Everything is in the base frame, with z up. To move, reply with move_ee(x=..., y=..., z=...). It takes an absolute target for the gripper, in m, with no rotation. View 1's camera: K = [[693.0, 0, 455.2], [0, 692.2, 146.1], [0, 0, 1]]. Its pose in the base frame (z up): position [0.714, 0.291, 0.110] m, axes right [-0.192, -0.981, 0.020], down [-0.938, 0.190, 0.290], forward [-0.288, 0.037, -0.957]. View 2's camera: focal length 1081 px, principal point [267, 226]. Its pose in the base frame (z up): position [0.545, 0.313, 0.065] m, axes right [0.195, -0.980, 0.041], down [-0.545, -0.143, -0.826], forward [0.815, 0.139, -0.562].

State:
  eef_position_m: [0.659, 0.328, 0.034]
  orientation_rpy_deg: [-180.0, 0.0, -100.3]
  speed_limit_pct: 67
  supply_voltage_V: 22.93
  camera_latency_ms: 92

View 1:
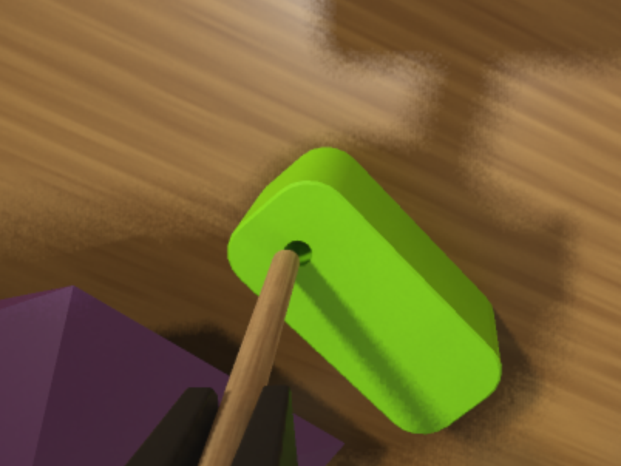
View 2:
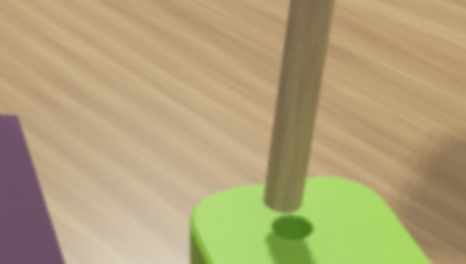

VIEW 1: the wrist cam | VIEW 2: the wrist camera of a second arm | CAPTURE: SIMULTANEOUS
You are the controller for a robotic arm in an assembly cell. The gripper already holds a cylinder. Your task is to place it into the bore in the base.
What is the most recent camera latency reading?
92 ms

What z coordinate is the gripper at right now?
0.034
